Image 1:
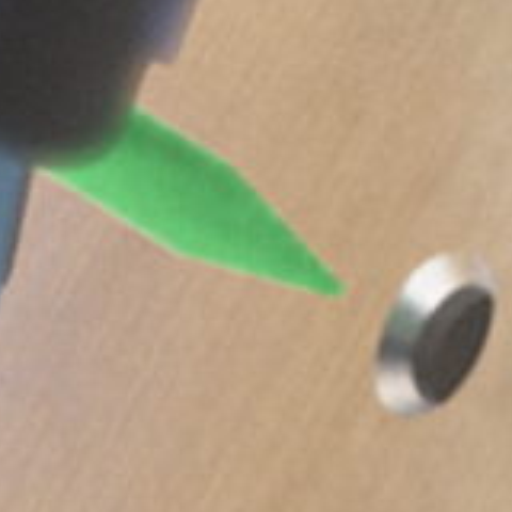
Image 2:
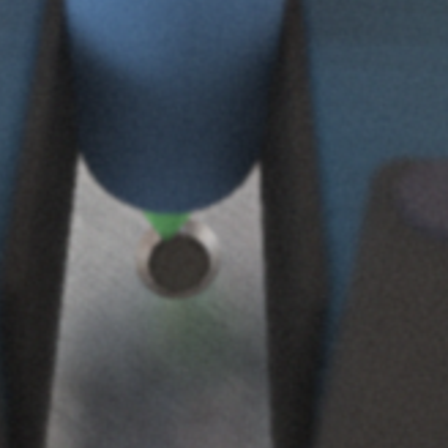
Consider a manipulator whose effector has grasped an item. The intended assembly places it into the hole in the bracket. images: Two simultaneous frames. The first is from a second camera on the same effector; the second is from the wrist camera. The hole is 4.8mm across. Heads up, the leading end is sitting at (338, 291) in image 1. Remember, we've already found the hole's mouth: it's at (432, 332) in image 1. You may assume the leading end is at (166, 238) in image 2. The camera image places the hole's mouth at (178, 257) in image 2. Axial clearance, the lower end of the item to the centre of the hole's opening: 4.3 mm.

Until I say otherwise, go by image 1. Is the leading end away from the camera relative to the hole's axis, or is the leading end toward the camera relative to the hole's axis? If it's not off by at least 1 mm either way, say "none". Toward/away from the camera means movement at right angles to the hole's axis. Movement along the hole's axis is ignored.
none

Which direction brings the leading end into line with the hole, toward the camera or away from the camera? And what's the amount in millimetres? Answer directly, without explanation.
away, 0.6 mm

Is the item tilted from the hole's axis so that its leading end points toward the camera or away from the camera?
toward

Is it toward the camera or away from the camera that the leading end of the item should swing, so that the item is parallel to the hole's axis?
away

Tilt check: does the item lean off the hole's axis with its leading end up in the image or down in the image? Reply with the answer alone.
down

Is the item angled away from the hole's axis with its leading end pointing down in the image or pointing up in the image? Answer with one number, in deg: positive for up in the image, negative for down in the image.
-3.4

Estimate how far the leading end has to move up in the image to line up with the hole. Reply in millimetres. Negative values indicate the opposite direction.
0.3

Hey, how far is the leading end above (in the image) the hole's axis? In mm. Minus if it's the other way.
-0.3

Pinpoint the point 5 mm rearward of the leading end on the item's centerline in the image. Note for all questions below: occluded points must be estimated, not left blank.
(223, 220)

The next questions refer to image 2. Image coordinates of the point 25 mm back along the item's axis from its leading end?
(172, 52)

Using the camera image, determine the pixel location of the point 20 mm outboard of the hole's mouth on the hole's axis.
(155, 134)

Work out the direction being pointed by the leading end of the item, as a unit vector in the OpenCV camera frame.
[-0.02, 0.58, 0.82]

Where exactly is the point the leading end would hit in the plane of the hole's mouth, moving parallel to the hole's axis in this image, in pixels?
(170, 261)

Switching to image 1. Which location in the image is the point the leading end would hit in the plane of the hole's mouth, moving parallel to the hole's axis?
(436, 343)

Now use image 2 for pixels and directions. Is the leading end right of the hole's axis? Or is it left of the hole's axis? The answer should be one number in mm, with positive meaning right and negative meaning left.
-0.6

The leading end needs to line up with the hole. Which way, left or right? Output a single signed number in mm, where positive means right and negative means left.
0.6
